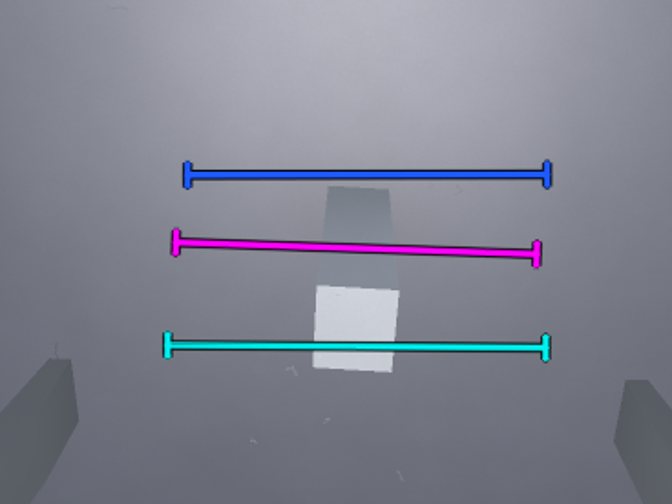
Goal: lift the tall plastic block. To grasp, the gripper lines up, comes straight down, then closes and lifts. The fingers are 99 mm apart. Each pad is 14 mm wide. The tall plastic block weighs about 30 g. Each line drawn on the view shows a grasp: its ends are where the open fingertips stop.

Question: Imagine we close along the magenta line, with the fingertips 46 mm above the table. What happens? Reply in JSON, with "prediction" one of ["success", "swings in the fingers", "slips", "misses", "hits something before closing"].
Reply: {"prediction": "success"}
